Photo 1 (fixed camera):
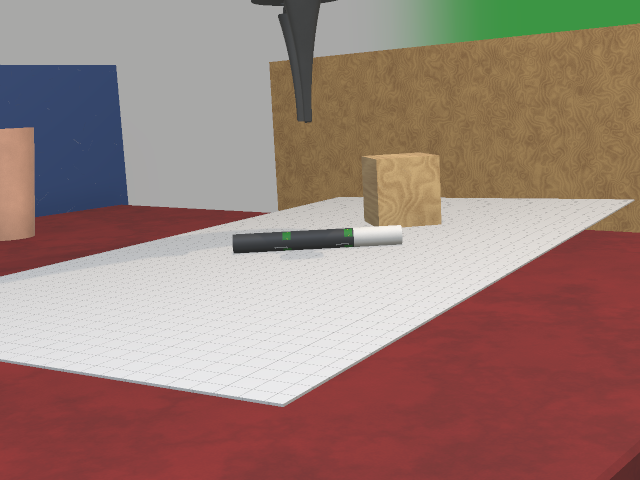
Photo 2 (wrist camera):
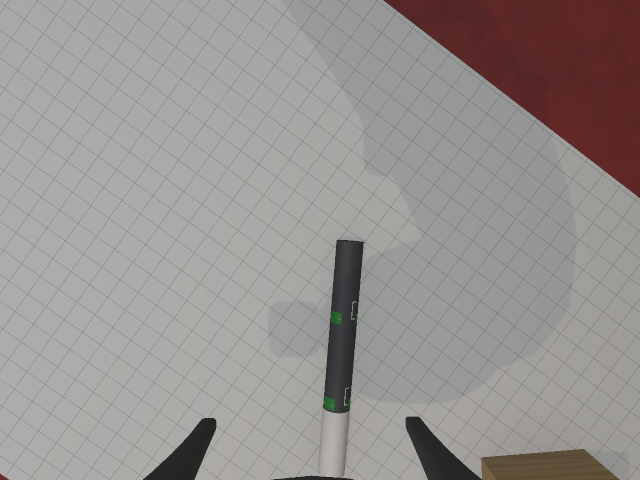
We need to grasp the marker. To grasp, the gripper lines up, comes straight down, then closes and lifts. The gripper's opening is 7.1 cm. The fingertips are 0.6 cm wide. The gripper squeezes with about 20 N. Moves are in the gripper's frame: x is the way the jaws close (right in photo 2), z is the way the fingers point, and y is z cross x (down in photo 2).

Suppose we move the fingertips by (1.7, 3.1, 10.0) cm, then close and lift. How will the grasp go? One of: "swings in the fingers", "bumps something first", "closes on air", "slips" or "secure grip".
secure grip

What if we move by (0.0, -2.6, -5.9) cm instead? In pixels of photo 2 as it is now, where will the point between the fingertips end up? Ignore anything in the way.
(311, 431)

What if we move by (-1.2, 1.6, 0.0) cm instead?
(280, 464)

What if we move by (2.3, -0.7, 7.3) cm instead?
(354, 347)
